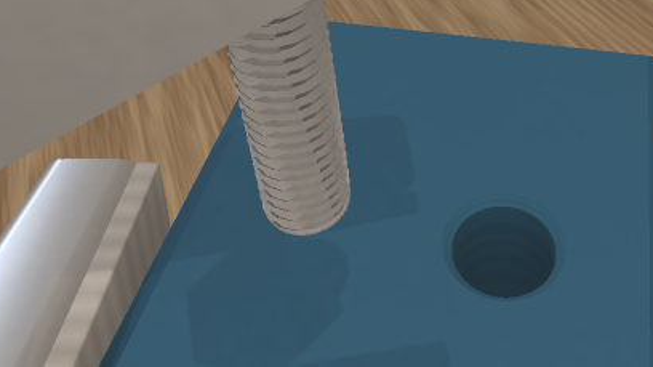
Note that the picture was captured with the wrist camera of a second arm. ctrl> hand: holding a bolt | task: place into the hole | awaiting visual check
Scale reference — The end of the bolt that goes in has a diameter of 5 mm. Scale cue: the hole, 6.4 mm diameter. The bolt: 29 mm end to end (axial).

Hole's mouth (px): (503, 244)
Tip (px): (307, 200)
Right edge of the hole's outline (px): (555, 239)
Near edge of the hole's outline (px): (512, 291)
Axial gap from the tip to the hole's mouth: 6.3 mm
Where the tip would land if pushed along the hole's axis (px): (320, 266)
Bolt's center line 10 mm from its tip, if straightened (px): (283, 70)
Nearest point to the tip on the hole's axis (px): (505, 177)
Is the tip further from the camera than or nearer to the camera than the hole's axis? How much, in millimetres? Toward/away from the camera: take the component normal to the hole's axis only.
0.3 mm nearer
